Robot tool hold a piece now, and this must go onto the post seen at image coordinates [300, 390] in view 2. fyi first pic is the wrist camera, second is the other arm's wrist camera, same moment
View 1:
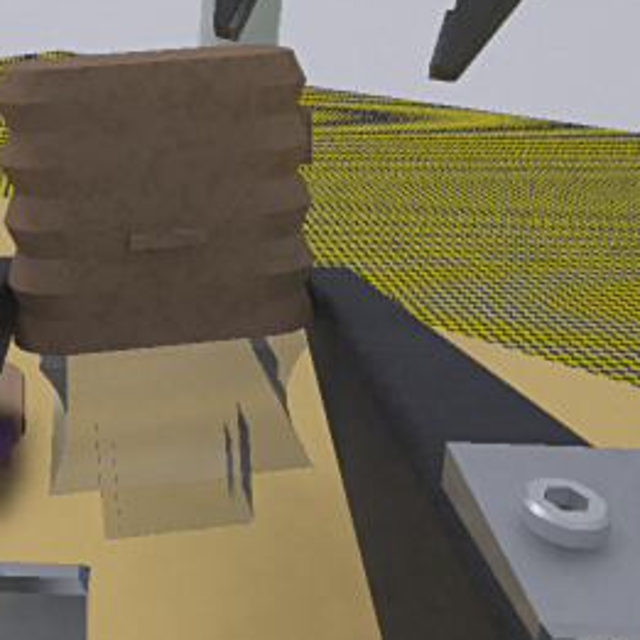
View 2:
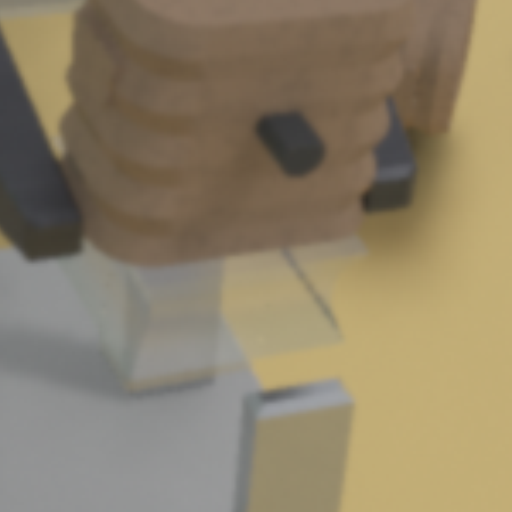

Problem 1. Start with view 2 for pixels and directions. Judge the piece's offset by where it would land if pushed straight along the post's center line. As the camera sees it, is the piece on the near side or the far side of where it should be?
the near side

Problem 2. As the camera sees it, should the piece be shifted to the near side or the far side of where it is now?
the far side

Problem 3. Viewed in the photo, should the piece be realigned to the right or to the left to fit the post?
Right

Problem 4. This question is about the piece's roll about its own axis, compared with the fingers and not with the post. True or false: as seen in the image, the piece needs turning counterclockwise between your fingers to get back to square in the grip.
False

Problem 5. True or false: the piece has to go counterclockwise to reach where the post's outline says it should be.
False.

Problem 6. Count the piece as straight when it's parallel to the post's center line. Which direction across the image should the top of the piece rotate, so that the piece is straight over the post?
Left

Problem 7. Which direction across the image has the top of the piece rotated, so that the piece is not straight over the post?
Right

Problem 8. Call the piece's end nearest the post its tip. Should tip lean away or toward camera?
toward

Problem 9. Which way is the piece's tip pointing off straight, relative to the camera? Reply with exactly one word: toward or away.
away
